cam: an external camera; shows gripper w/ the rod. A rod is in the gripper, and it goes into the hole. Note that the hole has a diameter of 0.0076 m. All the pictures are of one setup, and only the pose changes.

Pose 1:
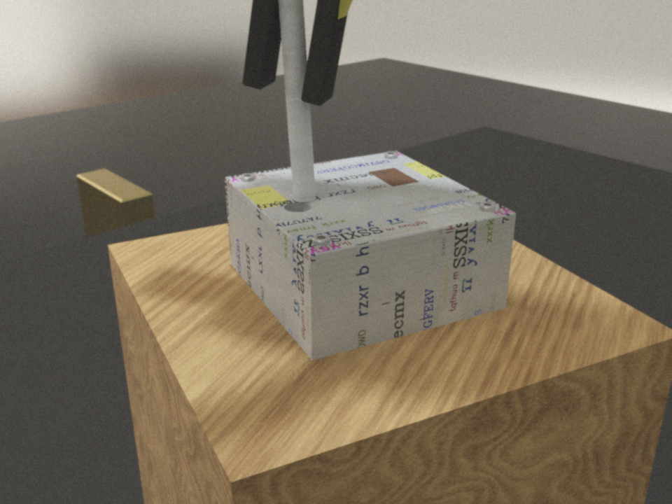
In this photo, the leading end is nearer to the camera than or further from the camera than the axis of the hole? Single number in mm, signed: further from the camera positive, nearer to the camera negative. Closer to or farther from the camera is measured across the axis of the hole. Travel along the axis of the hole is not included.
6
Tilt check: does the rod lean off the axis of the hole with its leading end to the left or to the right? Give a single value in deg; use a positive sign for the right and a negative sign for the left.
3
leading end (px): [304, 198]

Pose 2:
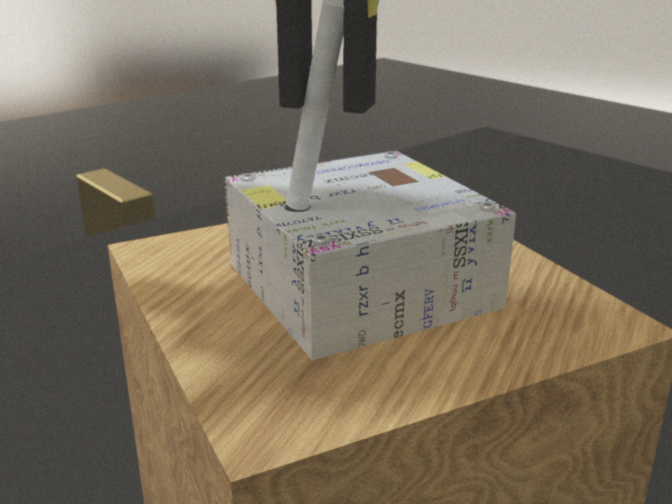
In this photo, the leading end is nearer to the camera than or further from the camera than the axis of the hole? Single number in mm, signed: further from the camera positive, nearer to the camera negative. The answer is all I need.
0
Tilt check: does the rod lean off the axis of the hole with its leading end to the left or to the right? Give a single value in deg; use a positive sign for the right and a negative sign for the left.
-10
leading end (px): [297, 203]
